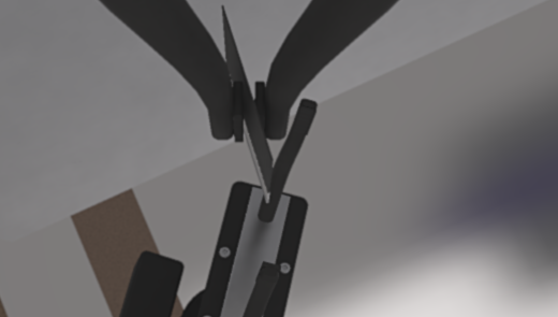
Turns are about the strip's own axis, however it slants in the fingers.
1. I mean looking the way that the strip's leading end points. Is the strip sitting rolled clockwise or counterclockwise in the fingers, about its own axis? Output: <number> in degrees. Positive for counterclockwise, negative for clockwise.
+17
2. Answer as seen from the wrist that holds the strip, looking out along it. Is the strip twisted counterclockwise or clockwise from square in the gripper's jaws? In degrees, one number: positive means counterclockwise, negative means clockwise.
+17
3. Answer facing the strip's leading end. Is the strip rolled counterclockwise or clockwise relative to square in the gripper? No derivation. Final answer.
Clockwise
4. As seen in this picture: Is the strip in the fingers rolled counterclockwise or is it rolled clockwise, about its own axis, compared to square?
Counterclockwise
